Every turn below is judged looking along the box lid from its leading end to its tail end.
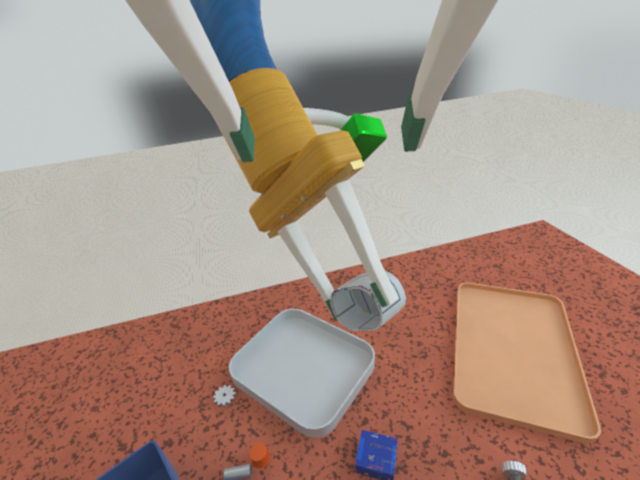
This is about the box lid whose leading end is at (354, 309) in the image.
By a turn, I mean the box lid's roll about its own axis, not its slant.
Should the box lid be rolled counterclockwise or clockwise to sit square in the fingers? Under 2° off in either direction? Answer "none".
Counterclockwise

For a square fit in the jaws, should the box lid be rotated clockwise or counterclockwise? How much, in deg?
Counterclockwise, 8.3°
